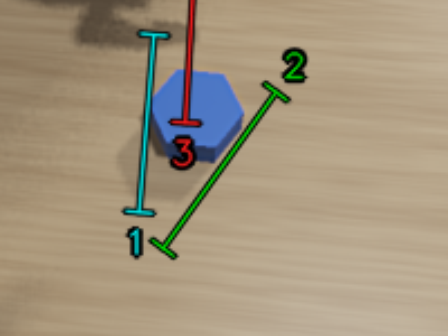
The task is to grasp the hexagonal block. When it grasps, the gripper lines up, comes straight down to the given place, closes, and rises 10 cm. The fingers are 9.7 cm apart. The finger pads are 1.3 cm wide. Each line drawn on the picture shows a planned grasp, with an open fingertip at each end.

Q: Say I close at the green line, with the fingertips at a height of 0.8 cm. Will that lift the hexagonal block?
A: No
